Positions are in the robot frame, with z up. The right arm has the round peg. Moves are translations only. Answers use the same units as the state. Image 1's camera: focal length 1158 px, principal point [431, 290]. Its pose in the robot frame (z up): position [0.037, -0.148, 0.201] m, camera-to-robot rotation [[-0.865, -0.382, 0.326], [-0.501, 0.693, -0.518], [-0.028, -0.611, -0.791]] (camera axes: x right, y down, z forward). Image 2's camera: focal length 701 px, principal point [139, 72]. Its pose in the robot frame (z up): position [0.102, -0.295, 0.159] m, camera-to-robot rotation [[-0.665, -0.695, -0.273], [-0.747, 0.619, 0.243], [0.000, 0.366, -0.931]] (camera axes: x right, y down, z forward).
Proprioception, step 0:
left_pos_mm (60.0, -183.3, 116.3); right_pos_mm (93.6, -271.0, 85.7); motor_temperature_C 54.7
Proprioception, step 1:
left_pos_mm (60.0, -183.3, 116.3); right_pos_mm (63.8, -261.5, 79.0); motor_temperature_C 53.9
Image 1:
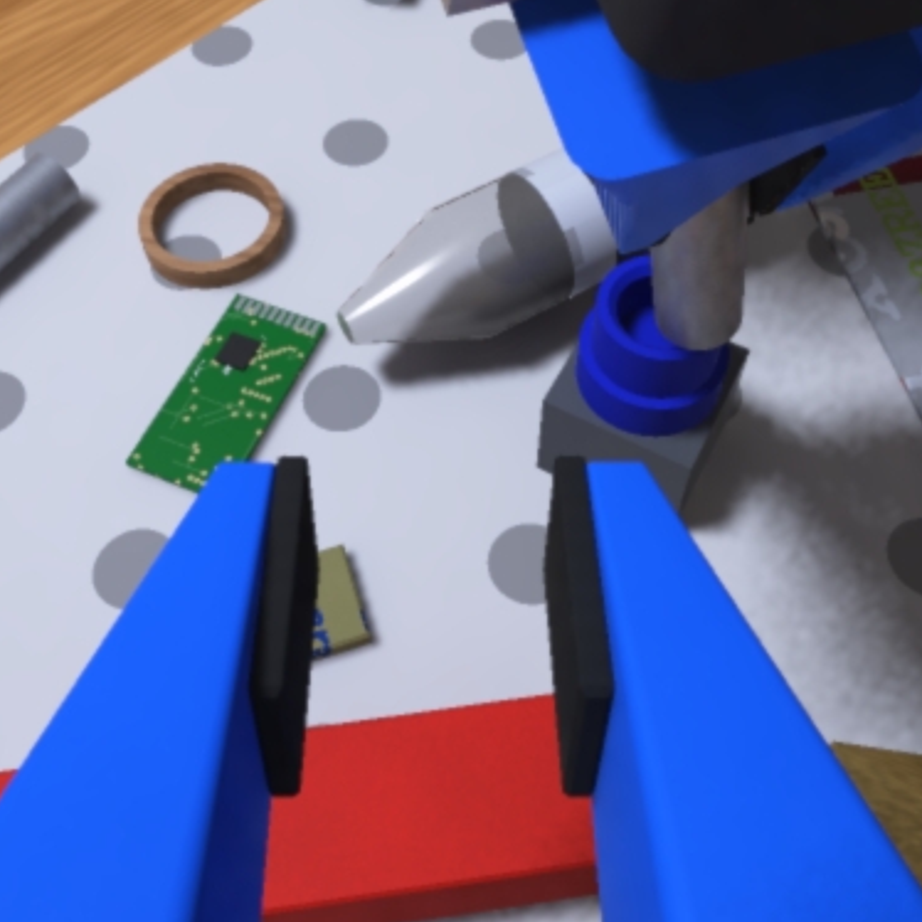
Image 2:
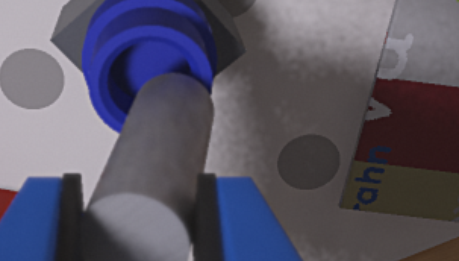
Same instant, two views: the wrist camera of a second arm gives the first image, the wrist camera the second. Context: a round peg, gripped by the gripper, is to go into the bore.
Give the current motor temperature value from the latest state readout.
53.9 C
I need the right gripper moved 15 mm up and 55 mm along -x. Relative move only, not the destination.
(-55.0, 0.0, 15.0)
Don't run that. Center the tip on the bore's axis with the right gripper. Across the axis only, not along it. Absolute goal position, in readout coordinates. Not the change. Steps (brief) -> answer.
Now at (63.8, -261.5, 79.0)
Move by (6.0, 0.3, 0.0)
x: 63.8 + 6.0 = 69.8
y: -261.5 + 0.3 = -261.2
z: 79.0 + 0.0 = 79.0
Answer: (69.8, -261.2, 79.0)
